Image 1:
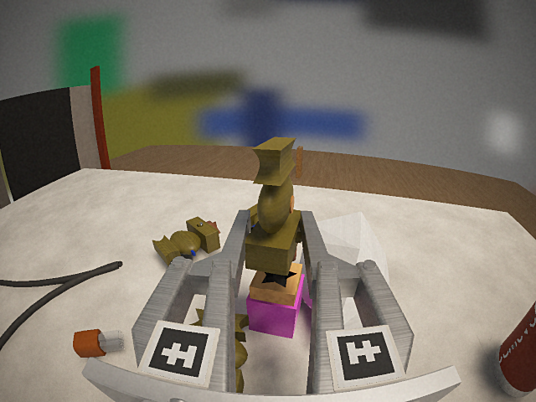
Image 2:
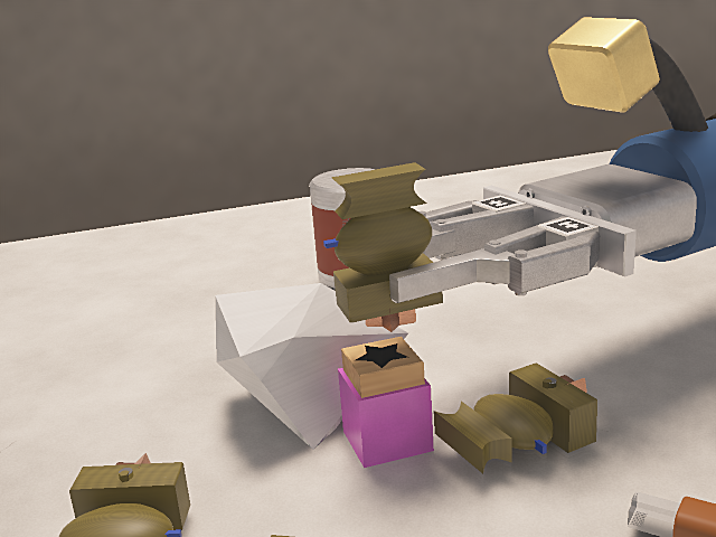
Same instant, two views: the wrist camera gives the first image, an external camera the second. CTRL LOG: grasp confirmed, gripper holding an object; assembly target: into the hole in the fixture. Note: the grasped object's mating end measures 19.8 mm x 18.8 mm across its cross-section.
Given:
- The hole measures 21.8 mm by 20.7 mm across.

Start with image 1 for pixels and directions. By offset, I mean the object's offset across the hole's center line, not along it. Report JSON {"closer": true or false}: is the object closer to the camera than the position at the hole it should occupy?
{"closer": true}
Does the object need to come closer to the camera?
No.
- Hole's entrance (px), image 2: (381, 354)
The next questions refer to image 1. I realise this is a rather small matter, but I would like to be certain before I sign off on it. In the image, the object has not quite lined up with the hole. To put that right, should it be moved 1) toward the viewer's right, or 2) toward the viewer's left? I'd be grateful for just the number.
1
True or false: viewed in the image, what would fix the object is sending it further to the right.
True
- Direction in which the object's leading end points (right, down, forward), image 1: [0.01, 0.92, 0.39]
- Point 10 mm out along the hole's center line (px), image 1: (277, 260)
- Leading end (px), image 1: (276, 261)
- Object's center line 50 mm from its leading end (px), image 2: (380, 199)
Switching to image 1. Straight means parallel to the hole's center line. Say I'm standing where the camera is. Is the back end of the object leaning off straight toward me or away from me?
Away
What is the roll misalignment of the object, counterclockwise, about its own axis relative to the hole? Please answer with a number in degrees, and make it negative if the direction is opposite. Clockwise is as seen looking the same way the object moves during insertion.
-1
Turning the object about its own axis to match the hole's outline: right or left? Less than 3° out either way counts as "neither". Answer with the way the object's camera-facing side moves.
neither
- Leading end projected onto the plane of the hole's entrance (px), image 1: (275, 280)
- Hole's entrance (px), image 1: (277, 274)
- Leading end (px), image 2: (390, 321)
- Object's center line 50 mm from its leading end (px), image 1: (277, 166)
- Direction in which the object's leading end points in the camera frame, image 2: [0.09, 0.92, 0.38]
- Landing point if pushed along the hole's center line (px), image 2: (392, 352)
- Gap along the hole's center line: 13.6 mm
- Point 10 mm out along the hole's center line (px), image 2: (379, 331)
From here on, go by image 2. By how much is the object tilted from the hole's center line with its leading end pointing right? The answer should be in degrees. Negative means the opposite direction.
1
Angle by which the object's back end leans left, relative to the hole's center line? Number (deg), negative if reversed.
1
